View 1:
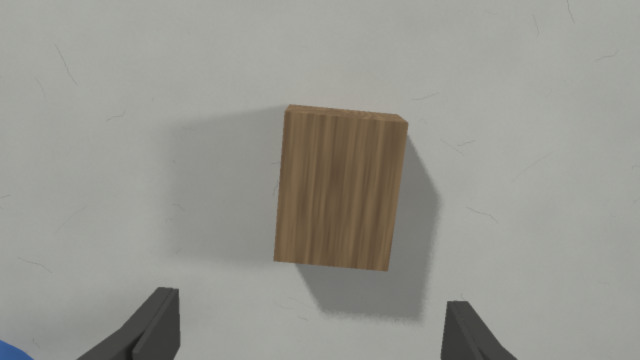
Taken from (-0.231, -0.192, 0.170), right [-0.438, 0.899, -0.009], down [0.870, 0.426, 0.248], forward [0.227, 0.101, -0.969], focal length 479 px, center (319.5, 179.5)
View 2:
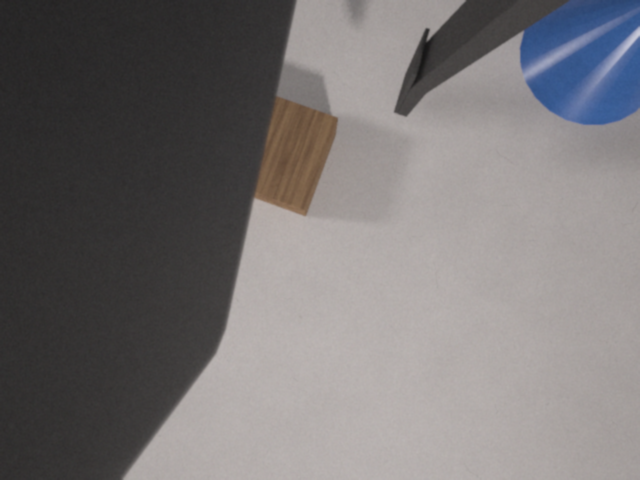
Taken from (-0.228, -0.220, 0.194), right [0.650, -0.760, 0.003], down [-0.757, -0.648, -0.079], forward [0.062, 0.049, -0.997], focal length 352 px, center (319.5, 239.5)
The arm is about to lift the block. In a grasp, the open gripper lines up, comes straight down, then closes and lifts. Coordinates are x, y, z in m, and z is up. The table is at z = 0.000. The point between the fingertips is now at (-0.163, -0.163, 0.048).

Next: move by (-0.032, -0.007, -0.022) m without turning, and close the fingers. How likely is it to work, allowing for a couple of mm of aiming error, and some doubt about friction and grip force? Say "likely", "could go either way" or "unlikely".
unlikely

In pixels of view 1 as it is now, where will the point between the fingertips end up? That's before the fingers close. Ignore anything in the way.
(339, 194)

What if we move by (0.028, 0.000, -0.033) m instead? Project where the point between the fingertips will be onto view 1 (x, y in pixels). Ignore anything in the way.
(280, 336)

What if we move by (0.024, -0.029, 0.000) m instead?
(185, 348)
